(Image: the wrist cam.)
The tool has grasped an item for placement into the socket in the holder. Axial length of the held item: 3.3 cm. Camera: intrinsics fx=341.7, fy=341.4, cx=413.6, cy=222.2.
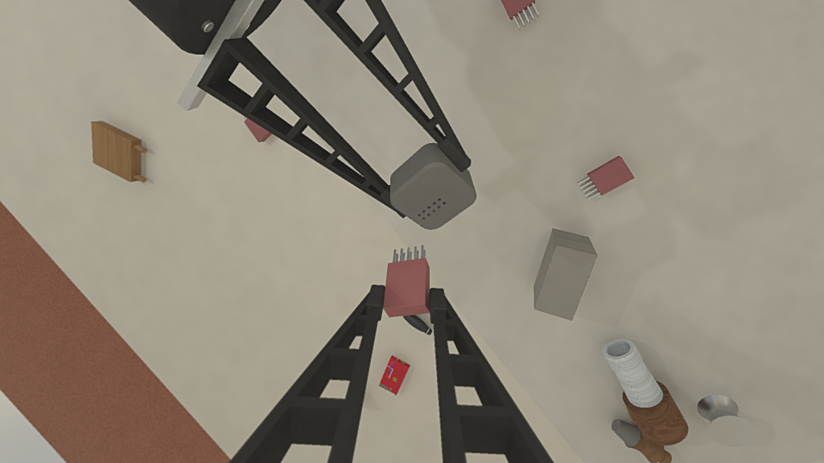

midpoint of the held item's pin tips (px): (409, 250)
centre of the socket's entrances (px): (431, 209)
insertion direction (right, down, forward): [-0.06, -0.68, 0.73]
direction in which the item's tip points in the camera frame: [0.03, -0.72, 0.69]
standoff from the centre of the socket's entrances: 15.0 mm
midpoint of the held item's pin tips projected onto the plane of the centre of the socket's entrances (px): (408, 229)
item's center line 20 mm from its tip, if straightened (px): (412, 283)
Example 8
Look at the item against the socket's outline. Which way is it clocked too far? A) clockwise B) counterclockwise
A
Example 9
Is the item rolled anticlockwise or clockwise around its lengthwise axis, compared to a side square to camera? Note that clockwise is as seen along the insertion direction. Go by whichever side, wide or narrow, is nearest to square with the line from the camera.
anticlockwise
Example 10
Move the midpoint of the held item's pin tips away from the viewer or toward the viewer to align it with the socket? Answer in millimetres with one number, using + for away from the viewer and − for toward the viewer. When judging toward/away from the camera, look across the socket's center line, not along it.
-11.9
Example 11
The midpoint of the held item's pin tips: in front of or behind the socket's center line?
behind
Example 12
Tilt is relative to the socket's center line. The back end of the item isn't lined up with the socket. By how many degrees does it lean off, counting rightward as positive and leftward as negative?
-6°
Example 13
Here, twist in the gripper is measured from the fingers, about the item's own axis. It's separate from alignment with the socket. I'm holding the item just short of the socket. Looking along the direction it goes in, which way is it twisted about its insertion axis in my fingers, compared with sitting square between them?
Counterclockwise
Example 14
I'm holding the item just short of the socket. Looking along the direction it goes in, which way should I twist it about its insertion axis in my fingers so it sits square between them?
Clockwise
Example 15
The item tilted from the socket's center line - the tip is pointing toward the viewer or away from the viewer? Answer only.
toward
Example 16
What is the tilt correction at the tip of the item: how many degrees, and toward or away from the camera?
3° away from the camera
